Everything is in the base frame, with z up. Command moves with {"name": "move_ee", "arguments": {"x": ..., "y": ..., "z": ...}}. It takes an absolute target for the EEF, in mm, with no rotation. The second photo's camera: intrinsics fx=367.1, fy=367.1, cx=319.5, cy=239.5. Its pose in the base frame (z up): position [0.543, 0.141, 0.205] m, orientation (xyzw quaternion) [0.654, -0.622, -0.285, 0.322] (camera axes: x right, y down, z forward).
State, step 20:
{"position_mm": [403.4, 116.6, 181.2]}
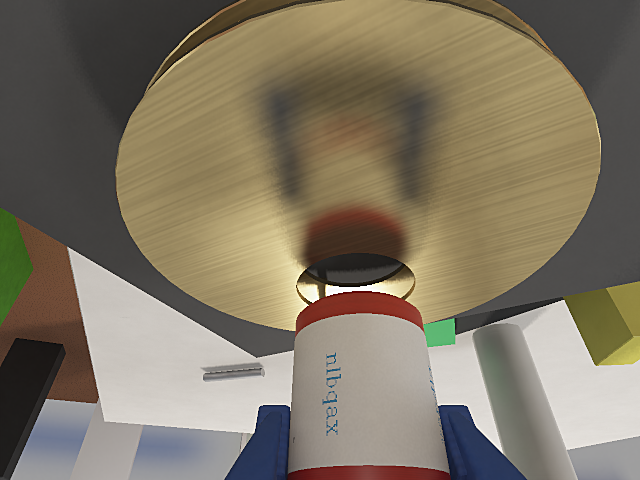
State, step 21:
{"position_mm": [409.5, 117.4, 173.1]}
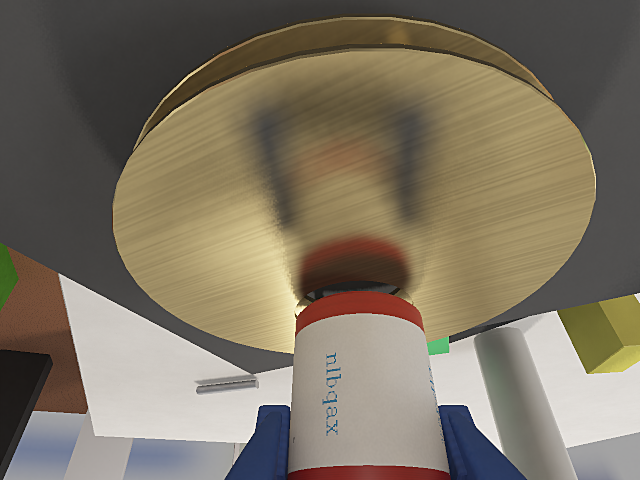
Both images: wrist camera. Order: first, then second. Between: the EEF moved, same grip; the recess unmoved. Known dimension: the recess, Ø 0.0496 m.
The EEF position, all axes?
[409.5, 117.4, 173.1]
